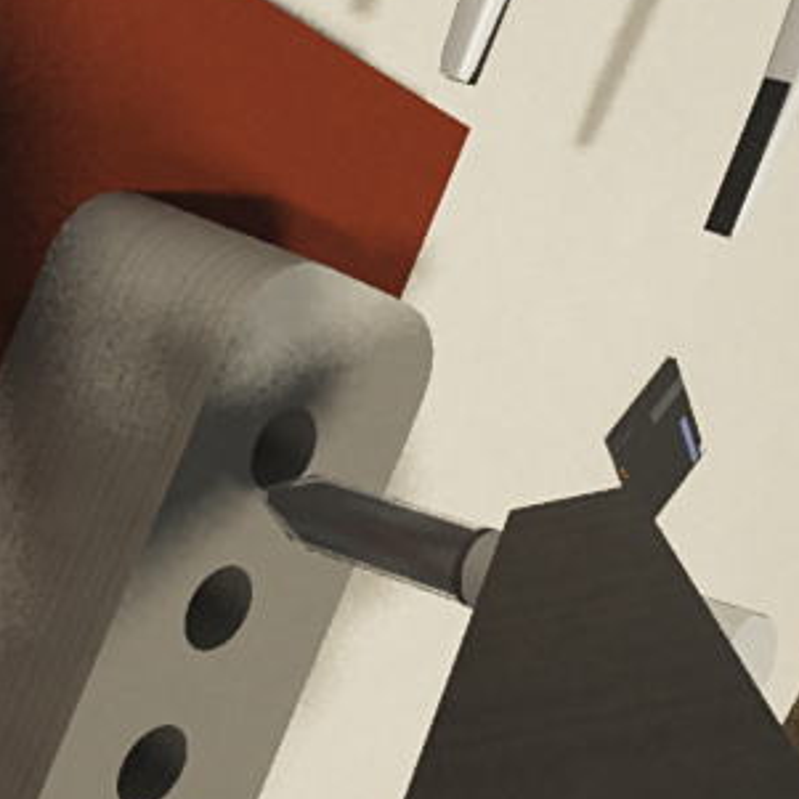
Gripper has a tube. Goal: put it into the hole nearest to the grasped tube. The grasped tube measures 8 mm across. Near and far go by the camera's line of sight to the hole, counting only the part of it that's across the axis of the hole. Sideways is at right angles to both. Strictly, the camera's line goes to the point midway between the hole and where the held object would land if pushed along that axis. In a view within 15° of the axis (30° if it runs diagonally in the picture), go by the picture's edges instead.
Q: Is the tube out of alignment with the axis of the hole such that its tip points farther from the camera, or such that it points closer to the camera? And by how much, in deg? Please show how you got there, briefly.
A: If it were straight, the tube would be seen about 51° from end-on
It's seen about 44° from end-on
Its rear end leans 51 - 44 = 7° closer to the camera, so its tip points farther from the camera
=> 7 degrees farther
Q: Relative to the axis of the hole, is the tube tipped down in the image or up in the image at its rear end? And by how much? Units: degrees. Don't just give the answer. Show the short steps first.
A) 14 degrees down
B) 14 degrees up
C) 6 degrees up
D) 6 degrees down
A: Tip at [267, 495]
50 mm back along its center line: [629, 618]
If it were straight, that would be at [638, 684]
The difference has a component of 55.4 px up in the image
At about 10.95 px/mm, that's 55.4 / 10.95 = 5.1 mm
Its rear end leans asin(5.1 / 50) = 6° that way, so its tip points down in the image
=> C
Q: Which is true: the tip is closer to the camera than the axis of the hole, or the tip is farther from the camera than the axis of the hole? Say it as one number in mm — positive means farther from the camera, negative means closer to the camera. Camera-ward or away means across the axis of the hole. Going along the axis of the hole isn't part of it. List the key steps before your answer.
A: Tip at [267, 495], hole at [284, 450]
Gap along the axis ≈ 2.8 mm
Pushed straight in, it lands at [249, 486]
Its miss has a component of 14.6 px closer to the camera
Scale that way ≈ 5.75 px/mm
Offset = 14.6 / 5.75 = 2.5 mm
=> -2.5
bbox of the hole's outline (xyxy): [251, 407, 316, 493]
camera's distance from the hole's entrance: 20.4 cm
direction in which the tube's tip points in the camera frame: [-0.72, -0.16, 0.67]
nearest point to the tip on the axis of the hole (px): [302, 458]
